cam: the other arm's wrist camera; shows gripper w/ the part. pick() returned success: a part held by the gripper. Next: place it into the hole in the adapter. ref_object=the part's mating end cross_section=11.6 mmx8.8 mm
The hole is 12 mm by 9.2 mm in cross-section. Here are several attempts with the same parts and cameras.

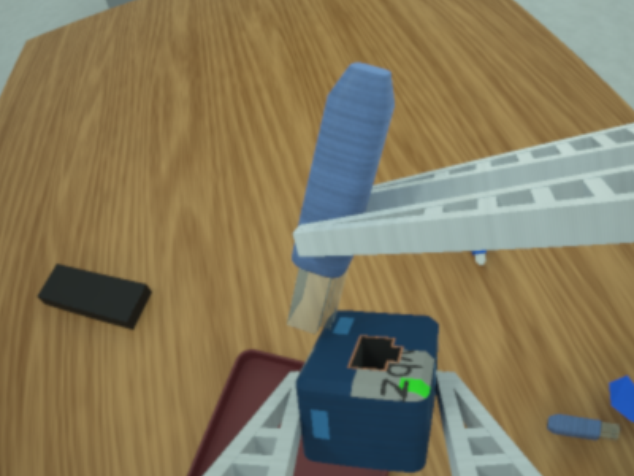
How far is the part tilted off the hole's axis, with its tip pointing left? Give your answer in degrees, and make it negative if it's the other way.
15
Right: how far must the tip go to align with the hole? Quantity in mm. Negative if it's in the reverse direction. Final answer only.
13.2
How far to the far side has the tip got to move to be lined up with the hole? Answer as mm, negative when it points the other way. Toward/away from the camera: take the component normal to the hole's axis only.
-10.3
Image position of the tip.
(308, 316)
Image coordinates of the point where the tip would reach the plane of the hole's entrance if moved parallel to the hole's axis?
(309, 330)

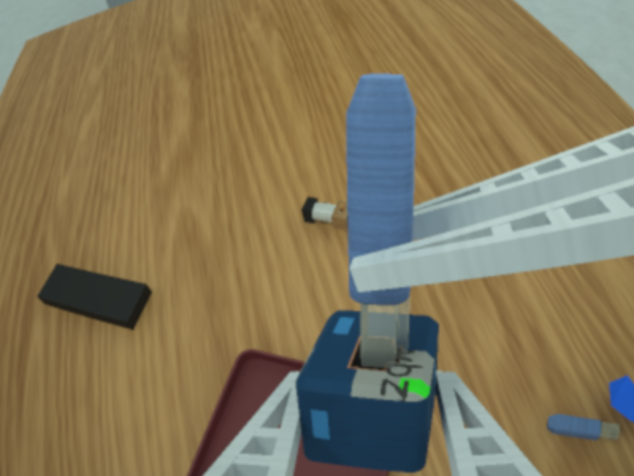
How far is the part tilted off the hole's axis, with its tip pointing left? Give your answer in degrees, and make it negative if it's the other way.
1
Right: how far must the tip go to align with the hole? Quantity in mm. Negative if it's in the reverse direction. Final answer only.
-1.7
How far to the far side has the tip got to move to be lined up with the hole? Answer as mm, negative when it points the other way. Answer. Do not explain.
0.3
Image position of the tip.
(380, 351)
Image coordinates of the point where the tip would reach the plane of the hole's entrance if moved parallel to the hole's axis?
(380, 353)

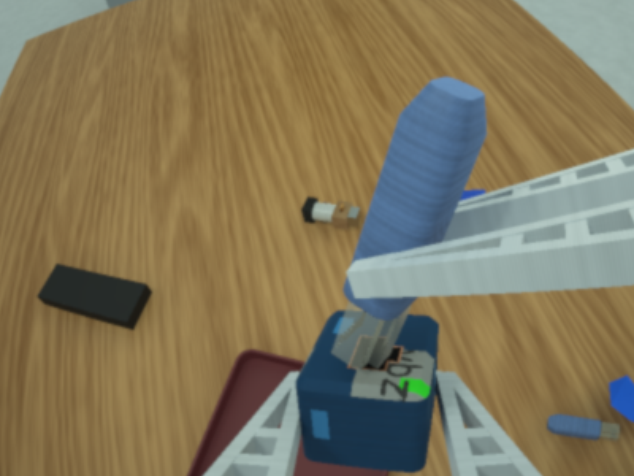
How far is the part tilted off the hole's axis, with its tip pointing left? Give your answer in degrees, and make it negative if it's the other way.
16
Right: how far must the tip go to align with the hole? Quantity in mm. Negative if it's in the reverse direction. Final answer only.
2.4
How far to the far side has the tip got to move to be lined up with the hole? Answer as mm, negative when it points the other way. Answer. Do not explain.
3.1
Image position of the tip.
(360, 347)
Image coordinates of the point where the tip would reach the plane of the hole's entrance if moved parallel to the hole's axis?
(360, 361)

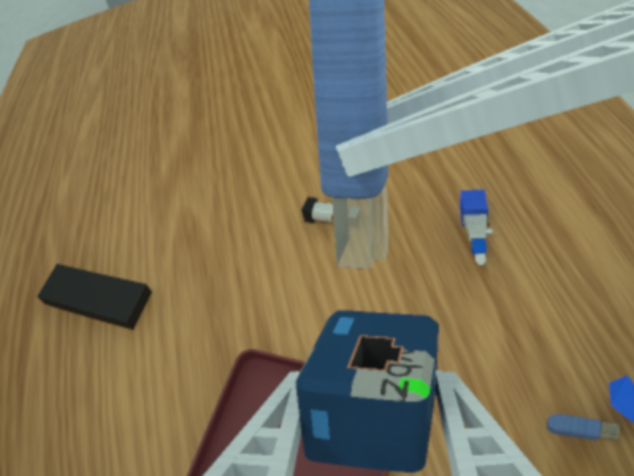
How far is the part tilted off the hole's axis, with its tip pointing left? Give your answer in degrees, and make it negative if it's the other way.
-1
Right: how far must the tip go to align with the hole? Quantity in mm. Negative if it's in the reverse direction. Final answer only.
2.1
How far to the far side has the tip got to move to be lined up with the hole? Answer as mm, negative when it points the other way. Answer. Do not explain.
-5.0
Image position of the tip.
(359, 254)
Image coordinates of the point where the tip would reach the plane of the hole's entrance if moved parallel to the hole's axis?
(362, 340)

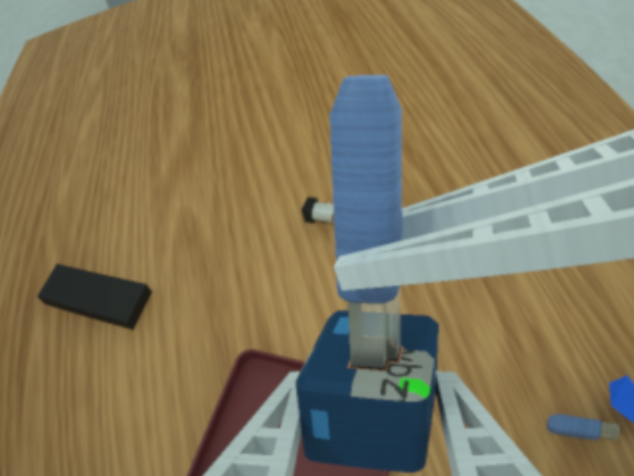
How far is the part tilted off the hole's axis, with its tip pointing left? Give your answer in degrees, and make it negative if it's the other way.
0
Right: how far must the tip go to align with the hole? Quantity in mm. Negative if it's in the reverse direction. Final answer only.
0.0
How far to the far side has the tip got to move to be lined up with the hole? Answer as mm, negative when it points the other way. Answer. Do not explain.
0.0
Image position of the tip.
(372, 352)
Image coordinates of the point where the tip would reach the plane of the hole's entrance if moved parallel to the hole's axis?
(372, 352)

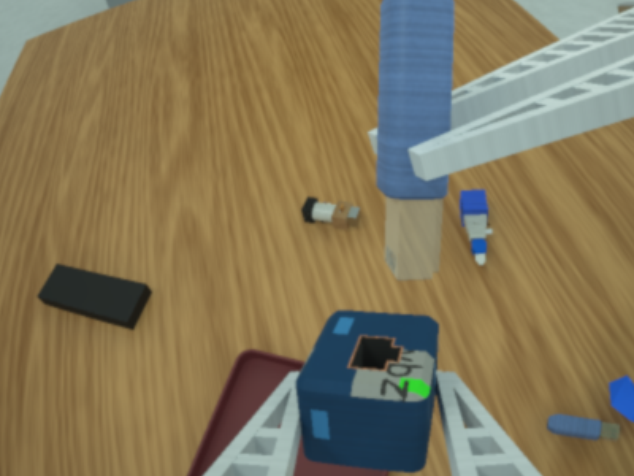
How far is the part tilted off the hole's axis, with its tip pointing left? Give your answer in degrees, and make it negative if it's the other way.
2
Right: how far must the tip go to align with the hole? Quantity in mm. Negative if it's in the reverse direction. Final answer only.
-7.1
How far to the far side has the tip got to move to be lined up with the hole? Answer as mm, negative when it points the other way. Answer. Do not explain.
1.3
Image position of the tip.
(407, 270)
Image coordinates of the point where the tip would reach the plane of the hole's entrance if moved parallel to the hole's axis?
(406, 355)

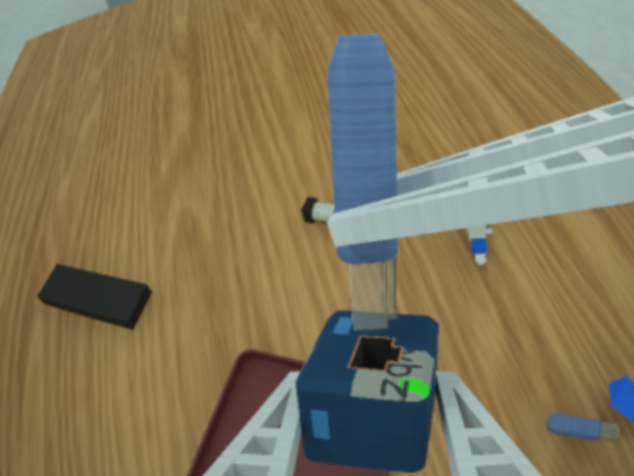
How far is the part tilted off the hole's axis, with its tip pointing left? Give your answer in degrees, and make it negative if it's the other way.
-1
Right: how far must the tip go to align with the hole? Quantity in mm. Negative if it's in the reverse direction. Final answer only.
0.6
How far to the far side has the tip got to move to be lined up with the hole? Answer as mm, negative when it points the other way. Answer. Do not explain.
-2.5
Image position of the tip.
(368, 315)
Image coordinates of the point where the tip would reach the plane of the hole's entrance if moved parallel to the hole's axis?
(369, 346)

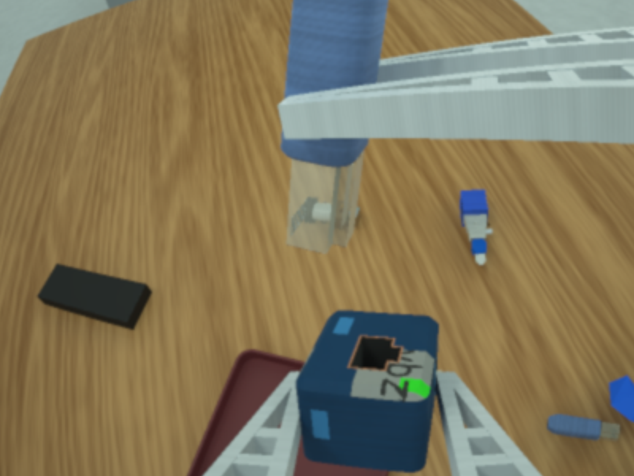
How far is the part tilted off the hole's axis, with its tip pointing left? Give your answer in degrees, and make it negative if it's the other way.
8
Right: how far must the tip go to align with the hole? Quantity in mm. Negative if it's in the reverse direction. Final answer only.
9.1
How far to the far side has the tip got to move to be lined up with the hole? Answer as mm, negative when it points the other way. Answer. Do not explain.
11.5
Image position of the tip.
(317, 233)
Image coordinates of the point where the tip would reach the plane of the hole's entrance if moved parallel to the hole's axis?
(327, 387)
